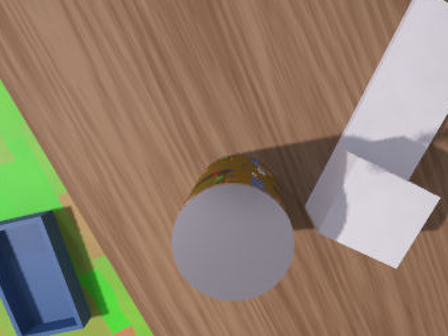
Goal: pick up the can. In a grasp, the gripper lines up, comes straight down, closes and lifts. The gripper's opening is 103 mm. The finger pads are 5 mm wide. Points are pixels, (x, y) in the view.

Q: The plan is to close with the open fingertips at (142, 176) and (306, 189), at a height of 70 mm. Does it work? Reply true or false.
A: false
